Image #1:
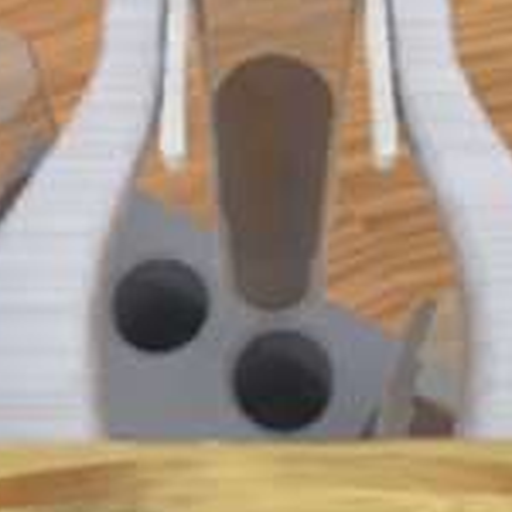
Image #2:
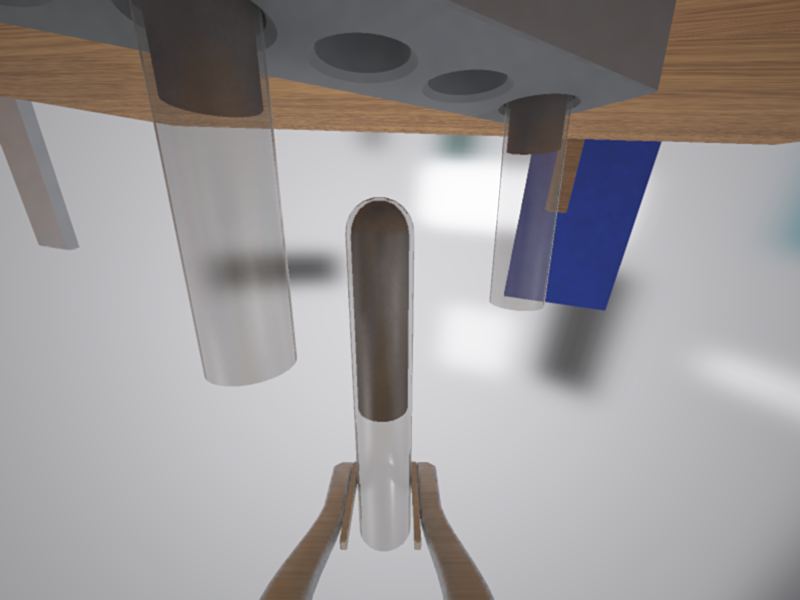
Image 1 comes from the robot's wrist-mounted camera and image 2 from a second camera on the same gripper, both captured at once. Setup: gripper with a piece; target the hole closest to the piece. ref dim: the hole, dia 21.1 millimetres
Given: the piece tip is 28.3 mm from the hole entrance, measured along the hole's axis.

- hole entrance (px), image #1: (283, 377)
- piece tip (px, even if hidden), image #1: (272, 284)
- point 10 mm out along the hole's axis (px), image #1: (284, 361)
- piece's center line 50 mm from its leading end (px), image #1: (273, 161)
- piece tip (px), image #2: (379, 197)
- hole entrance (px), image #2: (363, 62)
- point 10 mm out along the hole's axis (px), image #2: (365, 112)
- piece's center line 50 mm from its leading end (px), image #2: (382, 361)
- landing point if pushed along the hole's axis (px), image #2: (377, 78)
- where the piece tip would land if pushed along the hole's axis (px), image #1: (271, 334)

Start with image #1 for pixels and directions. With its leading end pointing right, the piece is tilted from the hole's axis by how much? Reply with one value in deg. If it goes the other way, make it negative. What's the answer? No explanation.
0

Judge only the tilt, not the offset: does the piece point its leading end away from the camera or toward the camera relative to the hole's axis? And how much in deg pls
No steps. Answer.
0°

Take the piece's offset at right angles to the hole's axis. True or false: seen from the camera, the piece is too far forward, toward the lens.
False

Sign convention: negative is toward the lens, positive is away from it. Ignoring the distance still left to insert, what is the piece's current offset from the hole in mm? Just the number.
9

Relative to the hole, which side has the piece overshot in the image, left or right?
Left

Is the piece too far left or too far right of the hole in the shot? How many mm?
Left, 3 mm

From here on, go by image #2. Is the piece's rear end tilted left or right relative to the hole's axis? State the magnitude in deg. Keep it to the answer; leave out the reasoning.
0°

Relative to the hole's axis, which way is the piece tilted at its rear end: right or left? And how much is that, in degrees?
0°
